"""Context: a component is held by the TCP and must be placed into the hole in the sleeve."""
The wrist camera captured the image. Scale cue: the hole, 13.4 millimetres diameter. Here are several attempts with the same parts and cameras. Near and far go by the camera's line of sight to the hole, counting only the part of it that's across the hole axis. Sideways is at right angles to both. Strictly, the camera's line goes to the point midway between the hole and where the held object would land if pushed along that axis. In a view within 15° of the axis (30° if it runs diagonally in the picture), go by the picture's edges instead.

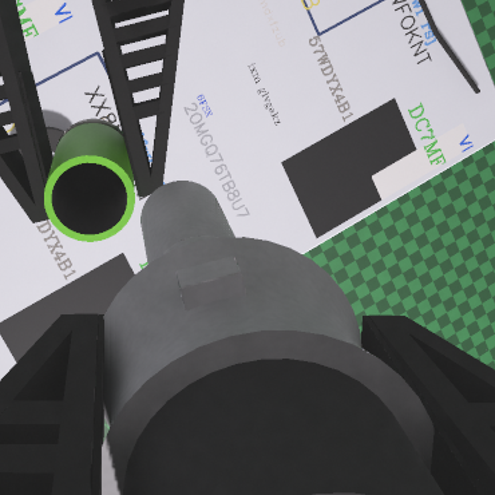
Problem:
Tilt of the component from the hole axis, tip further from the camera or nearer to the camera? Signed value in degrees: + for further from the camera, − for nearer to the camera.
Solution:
0

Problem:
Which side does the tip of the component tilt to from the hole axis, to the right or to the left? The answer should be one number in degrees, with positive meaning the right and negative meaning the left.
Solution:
-2

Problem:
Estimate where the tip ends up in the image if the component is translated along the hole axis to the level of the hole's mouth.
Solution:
(175, 194)

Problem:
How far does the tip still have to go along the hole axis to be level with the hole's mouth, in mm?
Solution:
7 mm

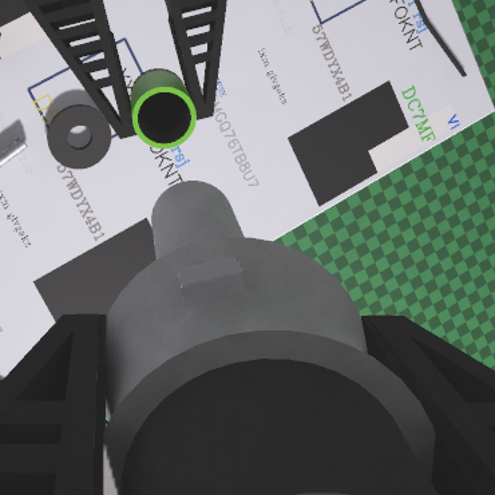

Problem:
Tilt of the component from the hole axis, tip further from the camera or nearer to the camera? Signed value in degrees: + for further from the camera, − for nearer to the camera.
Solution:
0

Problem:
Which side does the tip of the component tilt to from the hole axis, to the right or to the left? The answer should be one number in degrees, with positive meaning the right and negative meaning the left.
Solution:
0

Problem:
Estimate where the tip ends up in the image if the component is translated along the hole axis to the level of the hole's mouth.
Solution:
(164, 118)

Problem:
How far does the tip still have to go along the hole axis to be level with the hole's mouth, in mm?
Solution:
54 mm

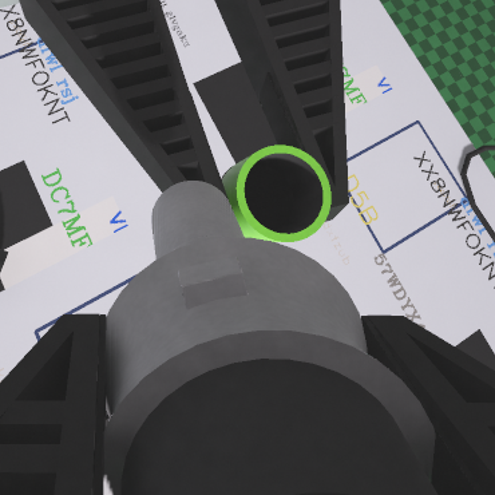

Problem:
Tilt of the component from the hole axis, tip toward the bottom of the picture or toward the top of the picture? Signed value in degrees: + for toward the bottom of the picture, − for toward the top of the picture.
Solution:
-27

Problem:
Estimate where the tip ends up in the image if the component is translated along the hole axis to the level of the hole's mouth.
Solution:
(188, 212)

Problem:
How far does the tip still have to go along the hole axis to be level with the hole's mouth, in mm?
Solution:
2 mm

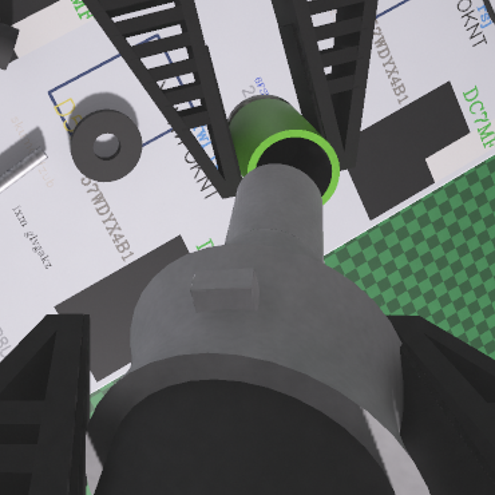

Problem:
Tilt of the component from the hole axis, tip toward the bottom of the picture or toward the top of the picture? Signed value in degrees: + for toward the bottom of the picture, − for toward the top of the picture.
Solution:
-5

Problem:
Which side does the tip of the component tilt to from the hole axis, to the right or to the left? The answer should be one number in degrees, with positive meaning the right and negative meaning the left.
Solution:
17

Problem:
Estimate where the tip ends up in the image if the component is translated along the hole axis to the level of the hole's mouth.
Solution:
(267, 173)

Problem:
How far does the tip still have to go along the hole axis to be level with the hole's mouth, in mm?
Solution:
8 mm

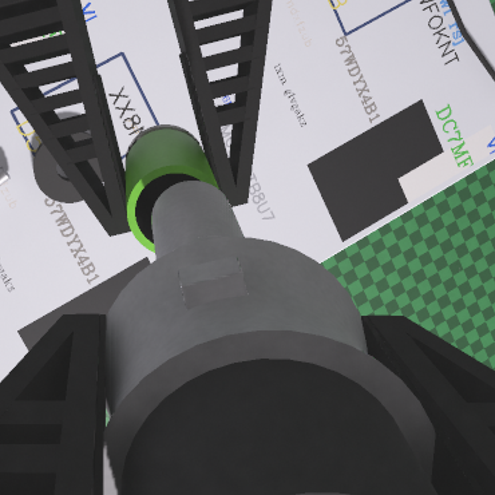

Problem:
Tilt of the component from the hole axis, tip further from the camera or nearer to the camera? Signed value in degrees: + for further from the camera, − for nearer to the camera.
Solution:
0

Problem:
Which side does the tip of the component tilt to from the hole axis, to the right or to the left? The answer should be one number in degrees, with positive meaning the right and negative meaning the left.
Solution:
0

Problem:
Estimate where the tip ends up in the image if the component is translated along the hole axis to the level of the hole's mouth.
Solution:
(190, 211)

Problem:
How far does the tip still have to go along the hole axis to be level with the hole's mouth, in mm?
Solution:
0 mm

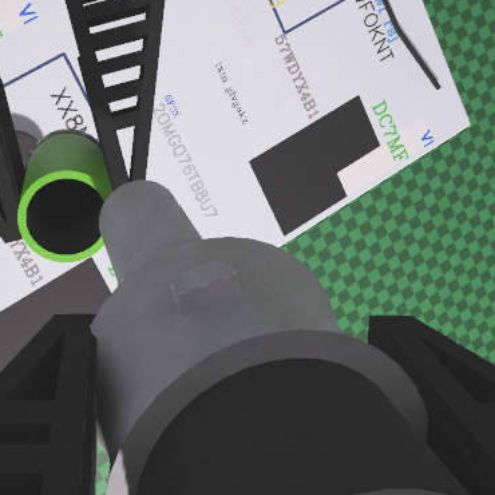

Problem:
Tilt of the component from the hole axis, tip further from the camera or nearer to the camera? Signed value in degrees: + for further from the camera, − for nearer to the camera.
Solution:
-1

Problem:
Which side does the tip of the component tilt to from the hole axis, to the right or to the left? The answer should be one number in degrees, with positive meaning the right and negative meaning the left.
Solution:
-7

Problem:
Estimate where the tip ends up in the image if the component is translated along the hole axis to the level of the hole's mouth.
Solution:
(135, 208)

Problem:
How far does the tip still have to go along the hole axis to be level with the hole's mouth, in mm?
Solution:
1 mm

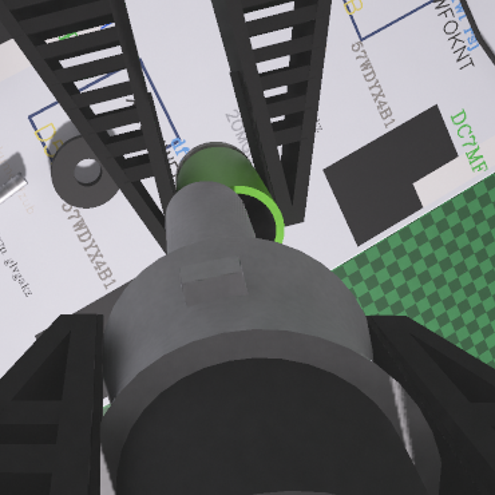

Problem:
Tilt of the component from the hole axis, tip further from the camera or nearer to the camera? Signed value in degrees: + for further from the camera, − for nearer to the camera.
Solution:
1

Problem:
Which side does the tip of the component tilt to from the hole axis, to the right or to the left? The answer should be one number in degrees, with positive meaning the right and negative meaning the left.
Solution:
3

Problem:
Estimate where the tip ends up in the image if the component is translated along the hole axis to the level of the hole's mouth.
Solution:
(204, 211)

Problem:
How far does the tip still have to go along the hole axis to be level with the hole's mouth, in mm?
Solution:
0 mm

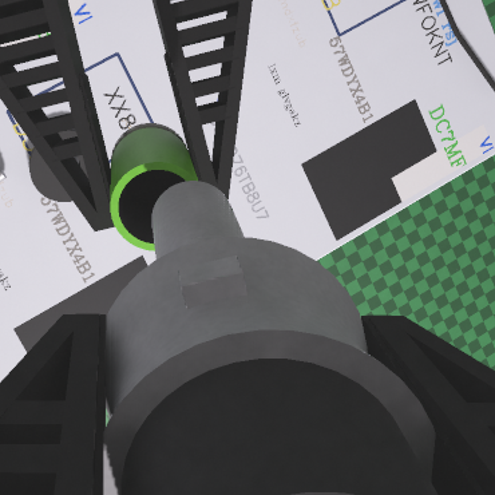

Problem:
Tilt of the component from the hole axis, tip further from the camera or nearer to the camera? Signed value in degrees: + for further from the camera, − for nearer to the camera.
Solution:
0

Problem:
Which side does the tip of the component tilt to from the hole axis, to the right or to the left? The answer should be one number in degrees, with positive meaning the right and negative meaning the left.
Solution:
0

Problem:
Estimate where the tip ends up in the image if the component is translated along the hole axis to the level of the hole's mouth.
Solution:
(188, 203)

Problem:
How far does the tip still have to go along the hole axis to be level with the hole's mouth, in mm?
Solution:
3 mm
